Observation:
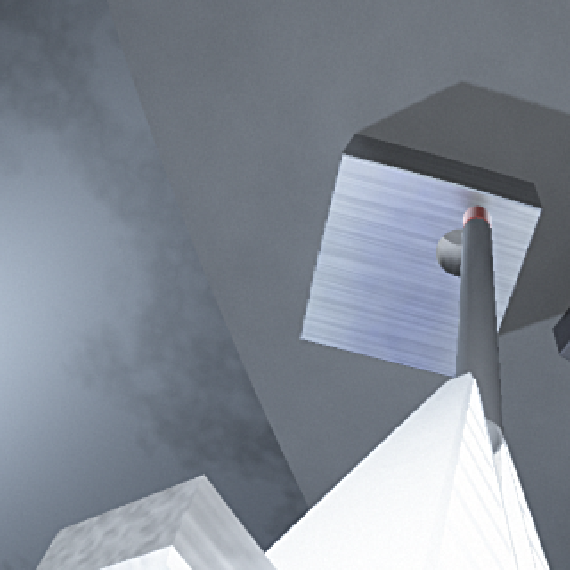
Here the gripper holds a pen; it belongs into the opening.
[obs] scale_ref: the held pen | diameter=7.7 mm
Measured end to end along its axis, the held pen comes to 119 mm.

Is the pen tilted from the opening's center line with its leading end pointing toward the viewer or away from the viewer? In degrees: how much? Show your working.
If it were straight, the pen would be seen about 18° from end-on
It's seen about 18° from end-on
Its tail end leans 18 - 18 = 0°
So: 0°

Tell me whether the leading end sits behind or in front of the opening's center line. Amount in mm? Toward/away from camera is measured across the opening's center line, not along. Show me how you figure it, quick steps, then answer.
Leading end at (477, 217), opening at (462, 253)
Gap along the axis ≈ 6.3 mm
Pushed straight in, it lands at (476, 211)
Its miss has a component of 41.2 px toward the viewer
Scale that way ≈ 3.19 px/mm
Offset = 41.2 / 3.19 = 12.9 mm
So: In front, 12.9 mm
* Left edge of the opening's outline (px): (436, 254)
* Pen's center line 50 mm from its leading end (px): (477, 286)
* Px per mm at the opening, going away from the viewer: 3.1
